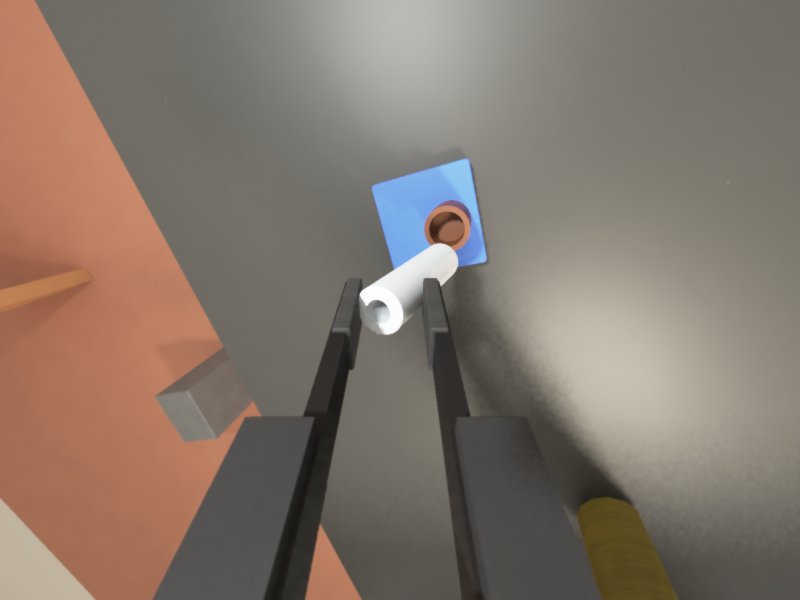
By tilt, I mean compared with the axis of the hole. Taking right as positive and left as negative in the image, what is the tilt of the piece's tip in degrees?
13°

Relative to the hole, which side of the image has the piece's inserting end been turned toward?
Right

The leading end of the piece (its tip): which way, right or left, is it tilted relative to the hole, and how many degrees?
Right, 13°

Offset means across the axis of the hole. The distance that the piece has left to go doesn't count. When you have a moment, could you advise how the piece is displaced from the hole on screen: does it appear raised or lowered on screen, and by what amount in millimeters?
Lowered, 16 mm

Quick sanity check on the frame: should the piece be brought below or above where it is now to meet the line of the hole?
Above

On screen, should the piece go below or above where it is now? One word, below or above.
above

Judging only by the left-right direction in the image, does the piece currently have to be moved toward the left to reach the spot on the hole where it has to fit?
No

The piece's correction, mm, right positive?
1 mm
